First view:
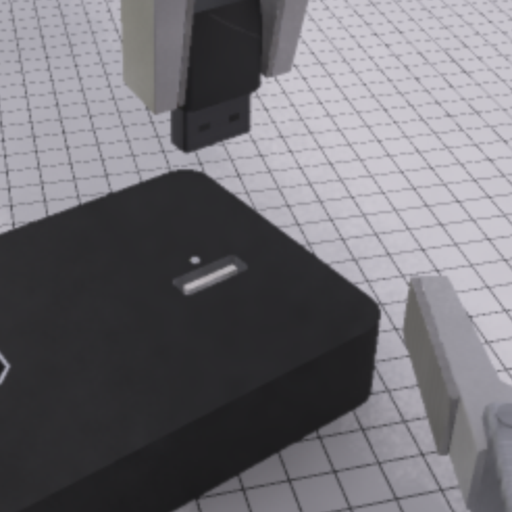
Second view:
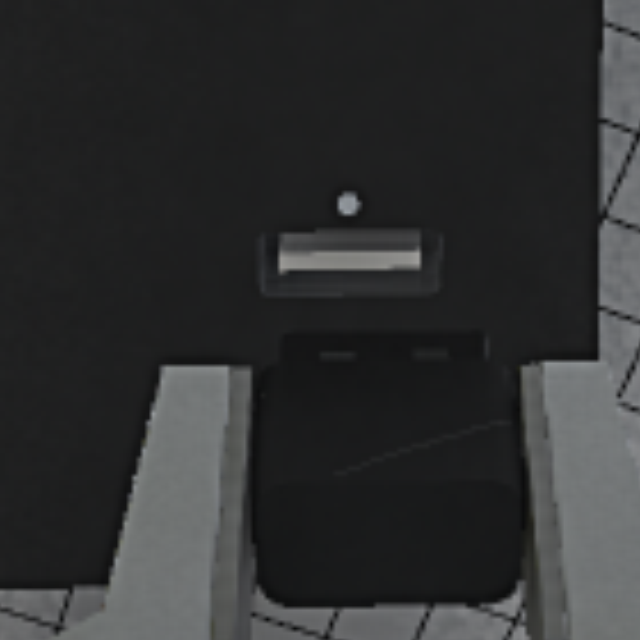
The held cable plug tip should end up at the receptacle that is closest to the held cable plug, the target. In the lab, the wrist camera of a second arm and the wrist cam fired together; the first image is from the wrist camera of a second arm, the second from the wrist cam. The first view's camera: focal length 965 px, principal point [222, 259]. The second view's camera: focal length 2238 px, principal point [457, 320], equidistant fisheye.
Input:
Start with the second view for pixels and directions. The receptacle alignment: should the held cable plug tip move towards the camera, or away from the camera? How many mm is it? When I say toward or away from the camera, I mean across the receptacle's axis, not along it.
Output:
4.0 mm away
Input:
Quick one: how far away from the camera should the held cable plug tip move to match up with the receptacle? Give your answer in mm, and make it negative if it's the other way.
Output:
4.0
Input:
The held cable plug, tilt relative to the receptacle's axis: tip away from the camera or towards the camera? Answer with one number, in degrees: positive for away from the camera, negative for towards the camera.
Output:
0.0
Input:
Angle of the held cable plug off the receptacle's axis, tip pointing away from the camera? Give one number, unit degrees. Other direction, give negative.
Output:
0.0
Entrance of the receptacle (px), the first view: [210, 274]
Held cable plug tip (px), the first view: [211, 137]
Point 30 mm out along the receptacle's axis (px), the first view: [209, 157]
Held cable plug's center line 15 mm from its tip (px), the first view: [210, 70]
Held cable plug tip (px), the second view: [384, 364]
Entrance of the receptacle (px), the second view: [349, 263]
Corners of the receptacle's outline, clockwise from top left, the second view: [256, 233], [441, 229], [441, 293], [259, 297]
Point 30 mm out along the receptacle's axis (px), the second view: [345, 398]
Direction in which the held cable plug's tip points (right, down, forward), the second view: [-0.04, -0.39, 0.92]
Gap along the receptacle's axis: 31.9 mm
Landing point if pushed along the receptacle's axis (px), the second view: [383, 224]
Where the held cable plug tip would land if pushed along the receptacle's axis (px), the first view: [212, 260]
